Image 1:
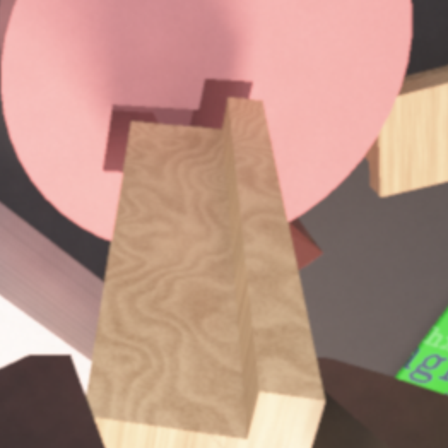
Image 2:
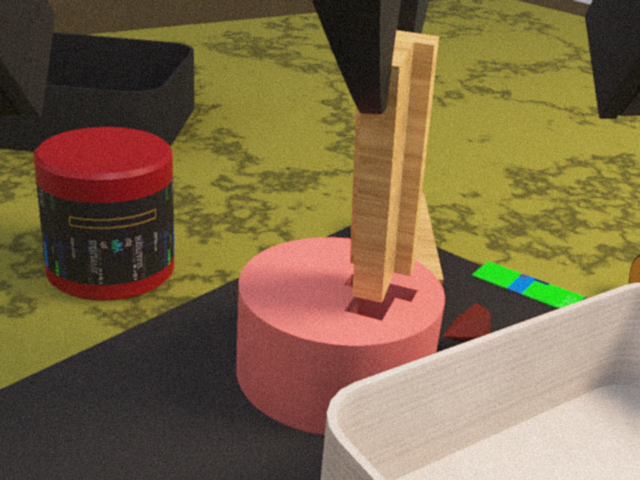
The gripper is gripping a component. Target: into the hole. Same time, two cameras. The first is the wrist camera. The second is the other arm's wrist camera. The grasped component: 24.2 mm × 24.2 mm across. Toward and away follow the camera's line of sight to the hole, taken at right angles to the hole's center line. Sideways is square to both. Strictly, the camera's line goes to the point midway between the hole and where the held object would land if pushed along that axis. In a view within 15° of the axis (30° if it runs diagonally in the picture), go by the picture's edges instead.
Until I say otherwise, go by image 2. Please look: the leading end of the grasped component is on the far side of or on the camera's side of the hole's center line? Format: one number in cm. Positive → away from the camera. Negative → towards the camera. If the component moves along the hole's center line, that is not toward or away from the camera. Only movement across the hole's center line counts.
0.2
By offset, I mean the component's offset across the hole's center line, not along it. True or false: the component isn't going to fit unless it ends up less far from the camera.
True
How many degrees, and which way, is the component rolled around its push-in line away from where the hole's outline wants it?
2° counterclockwise.
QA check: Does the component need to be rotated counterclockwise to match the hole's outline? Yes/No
No
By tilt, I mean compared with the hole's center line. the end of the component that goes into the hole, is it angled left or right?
right
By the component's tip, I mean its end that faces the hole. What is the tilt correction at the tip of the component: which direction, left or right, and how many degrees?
Left, 2°
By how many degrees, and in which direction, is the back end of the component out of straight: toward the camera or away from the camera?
11°, toward the camera
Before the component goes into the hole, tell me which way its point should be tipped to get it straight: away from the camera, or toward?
Toward
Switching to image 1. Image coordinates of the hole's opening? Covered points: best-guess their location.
(172, 142)
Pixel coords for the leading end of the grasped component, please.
(188, 153)
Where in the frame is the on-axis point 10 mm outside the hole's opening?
(182, 161)
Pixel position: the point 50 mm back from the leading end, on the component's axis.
(187, 275)
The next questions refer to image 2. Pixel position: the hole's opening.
(374, 298)
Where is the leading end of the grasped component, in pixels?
(375, 278)
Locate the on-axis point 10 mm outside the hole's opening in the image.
(376, 275)
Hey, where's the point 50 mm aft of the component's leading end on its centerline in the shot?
(383, 169)
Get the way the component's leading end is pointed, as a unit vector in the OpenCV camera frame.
[-0.01, 0.78, 0.63]
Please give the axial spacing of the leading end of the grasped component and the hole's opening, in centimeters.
0.8 cm
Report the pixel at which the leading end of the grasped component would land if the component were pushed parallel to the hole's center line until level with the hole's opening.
(373, 295)
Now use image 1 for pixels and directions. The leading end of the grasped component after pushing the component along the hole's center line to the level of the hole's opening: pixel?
(181, 139)
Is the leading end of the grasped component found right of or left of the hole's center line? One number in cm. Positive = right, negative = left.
0.2
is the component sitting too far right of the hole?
yes
